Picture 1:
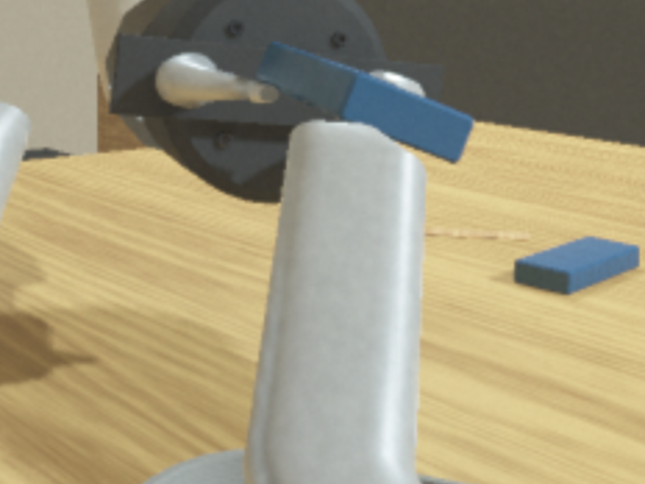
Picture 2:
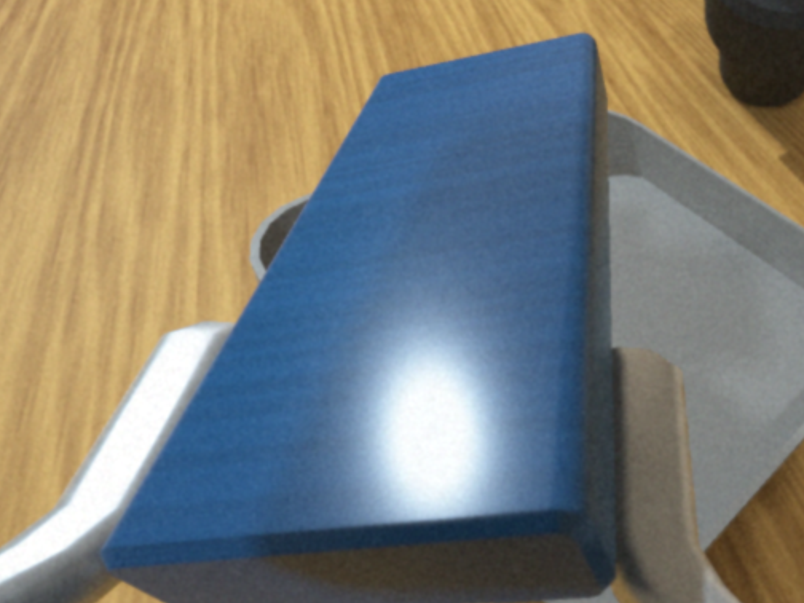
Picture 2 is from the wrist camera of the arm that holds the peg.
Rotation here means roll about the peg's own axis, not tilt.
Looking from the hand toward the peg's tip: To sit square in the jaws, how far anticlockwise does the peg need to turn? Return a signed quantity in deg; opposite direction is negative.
-16
